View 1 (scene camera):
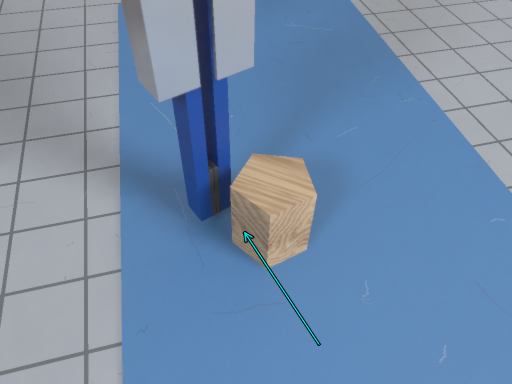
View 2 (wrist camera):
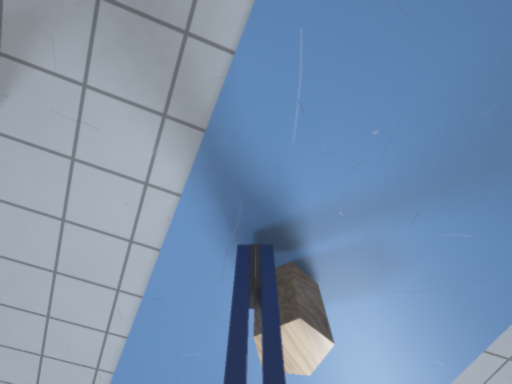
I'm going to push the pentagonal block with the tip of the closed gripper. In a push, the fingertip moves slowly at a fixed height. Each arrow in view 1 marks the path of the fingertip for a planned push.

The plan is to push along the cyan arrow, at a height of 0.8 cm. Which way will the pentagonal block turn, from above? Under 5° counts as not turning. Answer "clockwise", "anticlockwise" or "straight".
clockwise
